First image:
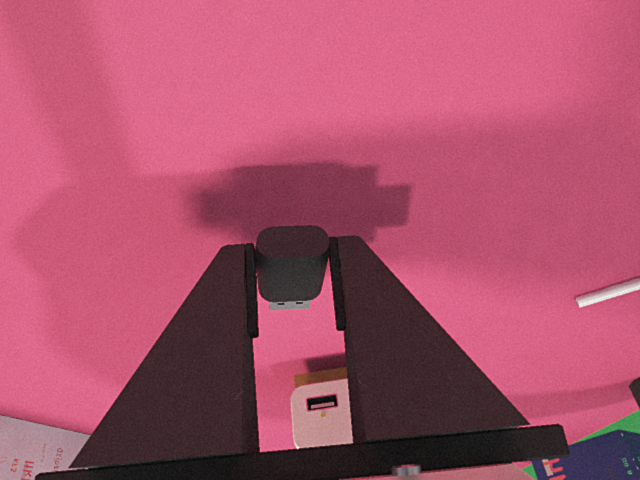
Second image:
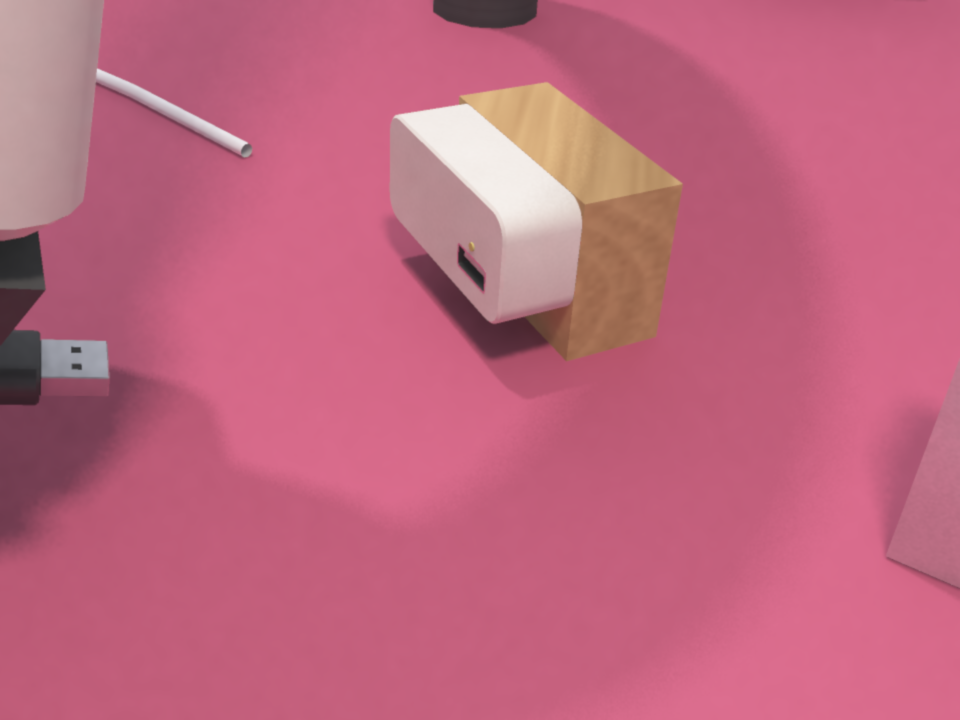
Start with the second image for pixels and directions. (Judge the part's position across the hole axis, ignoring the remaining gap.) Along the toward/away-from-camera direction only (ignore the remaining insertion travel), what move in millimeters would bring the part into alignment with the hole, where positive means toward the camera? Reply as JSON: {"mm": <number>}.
{"mm": 2.3}
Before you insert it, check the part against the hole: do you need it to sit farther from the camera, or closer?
Closer
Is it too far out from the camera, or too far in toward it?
Too far out from the camera, 2.3 mm.
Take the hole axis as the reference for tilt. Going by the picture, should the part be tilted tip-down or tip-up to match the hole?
tip-up
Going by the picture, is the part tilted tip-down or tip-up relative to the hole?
tip-down
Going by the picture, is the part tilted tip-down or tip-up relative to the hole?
tip-down
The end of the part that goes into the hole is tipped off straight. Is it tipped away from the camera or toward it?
toward
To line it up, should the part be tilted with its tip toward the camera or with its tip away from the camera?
Tilt it 2° with its tip away from the camera.
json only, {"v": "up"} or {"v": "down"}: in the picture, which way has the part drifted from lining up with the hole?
{"v": "down"}
